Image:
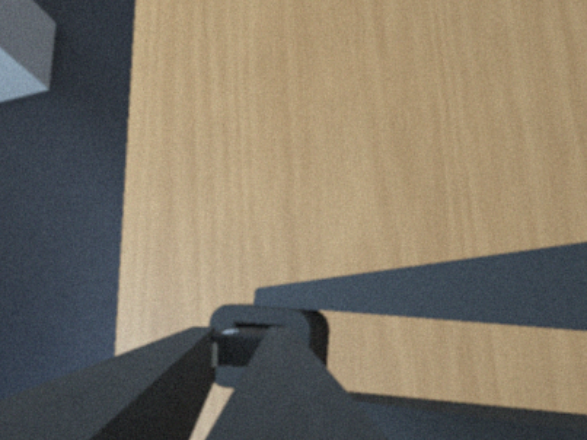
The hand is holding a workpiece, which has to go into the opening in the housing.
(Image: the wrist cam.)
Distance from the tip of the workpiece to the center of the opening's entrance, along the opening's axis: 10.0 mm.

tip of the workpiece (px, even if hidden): (251, 342)
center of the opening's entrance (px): (259, 341)
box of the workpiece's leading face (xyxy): [229, 330, 274, 354]
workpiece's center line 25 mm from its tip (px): (240, 349)
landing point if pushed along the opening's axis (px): (264, 340)
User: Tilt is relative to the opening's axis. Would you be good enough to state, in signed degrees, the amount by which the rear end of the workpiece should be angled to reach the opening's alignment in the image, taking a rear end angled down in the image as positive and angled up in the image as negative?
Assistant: -3°
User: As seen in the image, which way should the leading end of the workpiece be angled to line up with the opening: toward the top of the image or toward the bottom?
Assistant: bottom
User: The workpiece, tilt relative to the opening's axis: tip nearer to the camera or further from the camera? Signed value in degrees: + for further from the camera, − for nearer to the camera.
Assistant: 16
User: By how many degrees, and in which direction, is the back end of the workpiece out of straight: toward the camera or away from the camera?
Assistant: 16°, toward the camera
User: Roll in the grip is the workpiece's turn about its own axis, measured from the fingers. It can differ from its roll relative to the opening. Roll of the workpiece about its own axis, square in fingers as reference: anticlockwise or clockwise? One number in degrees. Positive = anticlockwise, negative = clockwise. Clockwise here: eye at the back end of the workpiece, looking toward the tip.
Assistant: 0
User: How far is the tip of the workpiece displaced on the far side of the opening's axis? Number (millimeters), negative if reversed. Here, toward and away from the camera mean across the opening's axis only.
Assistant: -1.9
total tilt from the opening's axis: 17 deg
